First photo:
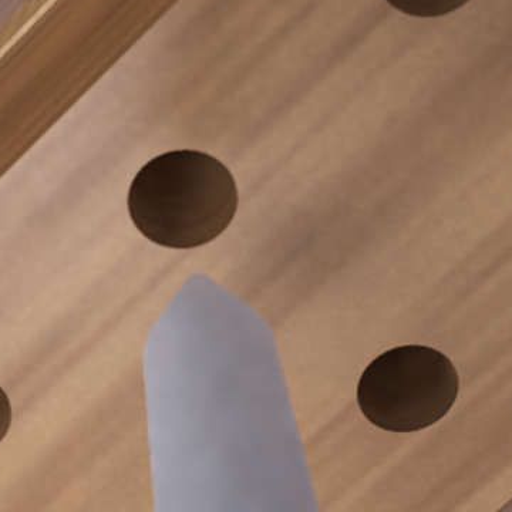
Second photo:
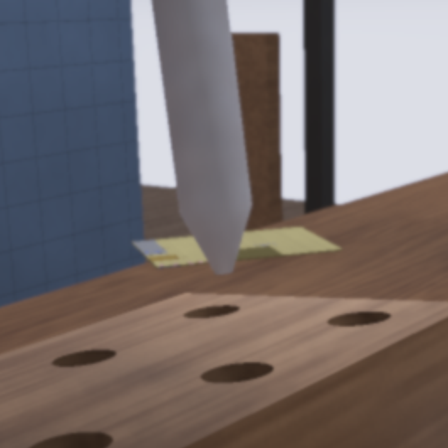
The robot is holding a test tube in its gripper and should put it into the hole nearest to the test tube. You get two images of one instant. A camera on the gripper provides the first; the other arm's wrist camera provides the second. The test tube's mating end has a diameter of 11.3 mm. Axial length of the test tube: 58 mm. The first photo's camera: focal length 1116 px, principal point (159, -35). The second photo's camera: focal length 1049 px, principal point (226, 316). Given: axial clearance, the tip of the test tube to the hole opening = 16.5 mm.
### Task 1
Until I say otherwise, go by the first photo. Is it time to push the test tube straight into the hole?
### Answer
Yes. It's lined up and straight, so slide it straight in.
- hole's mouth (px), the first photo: (182, 200)
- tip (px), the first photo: (198, 286)
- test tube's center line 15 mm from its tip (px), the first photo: (215, 391)
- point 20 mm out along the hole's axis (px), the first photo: (200, 308)
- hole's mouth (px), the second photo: (237, 372)
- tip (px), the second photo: (223, 272)
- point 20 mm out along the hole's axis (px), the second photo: (221, 250)
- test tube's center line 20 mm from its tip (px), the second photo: (207, 146)
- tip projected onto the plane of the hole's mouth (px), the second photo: (236, 372)
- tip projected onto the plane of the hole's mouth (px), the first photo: (183, 199)
